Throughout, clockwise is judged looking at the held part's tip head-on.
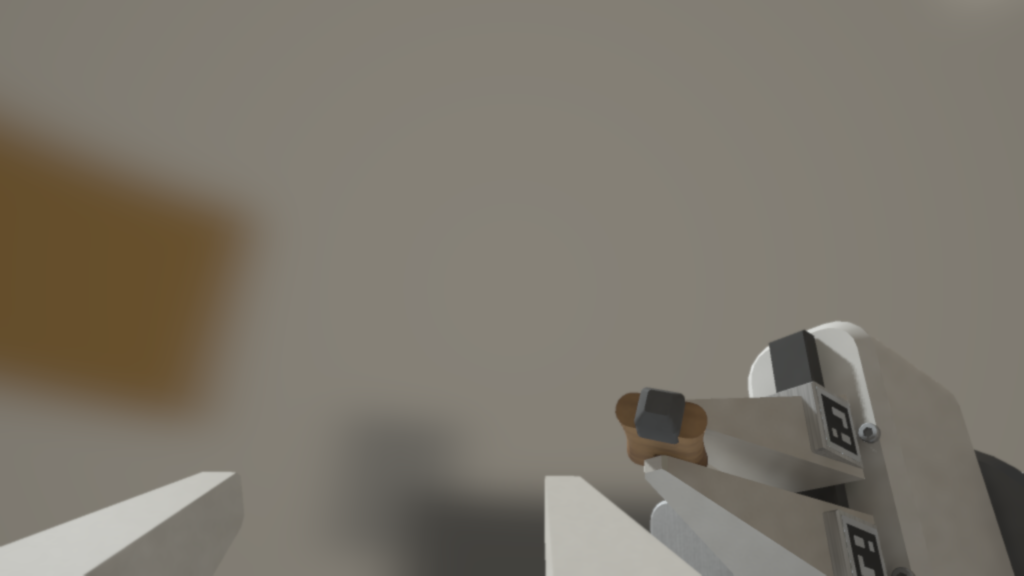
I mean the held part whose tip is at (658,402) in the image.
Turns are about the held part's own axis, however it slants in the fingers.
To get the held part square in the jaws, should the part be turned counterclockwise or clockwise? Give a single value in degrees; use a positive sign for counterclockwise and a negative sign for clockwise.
13

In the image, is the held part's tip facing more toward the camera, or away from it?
toward
